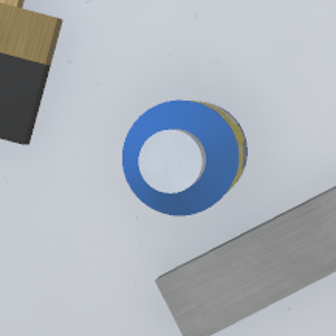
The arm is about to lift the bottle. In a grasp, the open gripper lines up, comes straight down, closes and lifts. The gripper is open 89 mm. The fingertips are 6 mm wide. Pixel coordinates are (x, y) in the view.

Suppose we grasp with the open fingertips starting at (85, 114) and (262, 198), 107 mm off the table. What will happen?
It's held firmly, and lifts cleanly.
